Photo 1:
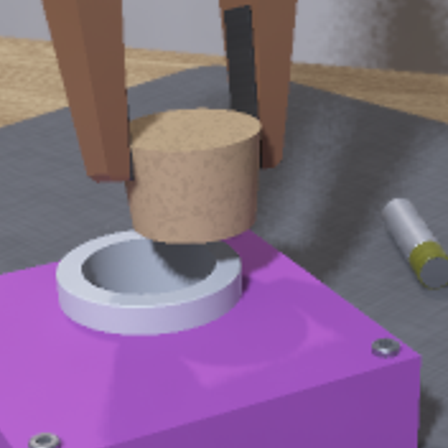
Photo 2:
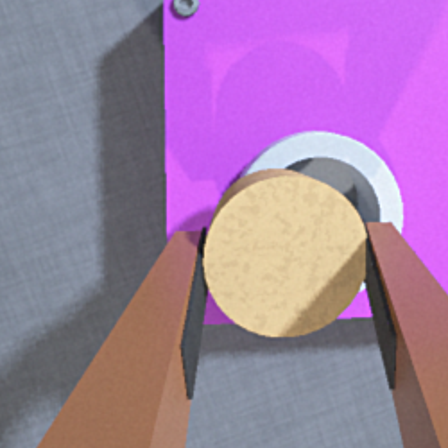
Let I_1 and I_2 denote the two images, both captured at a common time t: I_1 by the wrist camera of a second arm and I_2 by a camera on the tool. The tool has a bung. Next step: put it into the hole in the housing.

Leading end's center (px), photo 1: [194, 221]
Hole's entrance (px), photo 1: [148, 264]
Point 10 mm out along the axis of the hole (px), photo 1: [146, 225]
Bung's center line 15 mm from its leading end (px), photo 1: [190, 160]
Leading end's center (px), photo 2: [273, 229]
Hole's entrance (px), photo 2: [319, 220]
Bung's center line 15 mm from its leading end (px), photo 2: [282, 247]
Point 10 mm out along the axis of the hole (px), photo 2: [327, 228]
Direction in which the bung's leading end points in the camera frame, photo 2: [-0.14, -0.15, 0.98]
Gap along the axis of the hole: 8.3 mm
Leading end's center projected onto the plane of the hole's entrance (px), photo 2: [269, 222]
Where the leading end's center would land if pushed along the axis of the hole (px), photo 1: [196, 253]
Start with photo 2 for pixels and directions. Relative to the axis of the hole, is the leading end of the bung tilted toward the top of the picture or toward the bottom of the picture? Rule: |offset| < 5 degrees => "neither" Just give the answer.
neither
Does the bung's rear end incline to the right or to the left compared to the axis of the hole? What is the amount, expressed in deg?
0 degrees
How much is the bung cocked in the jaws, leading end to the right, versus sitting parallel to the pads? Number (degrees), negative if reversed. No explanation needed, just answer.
-7
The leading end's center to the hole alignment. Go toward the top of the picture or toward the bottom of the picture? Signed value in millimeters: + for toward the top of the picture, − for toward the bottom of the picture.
0.3
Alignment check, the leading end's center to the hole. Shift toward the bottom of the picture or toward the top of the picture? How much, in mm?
Up, 0.3 mm
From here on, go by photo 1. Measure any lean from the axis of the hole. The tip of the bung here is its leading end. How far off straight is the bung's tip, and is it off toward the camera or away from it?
3°, toward the camera
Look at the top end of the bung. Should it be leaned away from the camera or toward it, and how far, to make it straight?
Toward the camera, 3 degrees
